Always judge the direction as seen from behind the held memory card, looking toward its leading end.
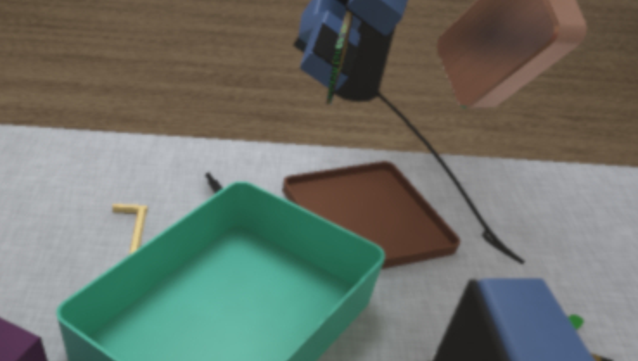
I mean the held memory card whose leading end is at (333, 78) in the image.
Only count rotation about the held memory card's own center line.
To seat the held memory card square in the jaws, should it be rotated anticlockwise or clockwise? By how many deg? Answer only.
28° anticlockwise
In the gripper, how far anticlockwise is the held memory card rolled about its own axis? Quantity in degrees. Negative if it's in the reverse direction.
-28
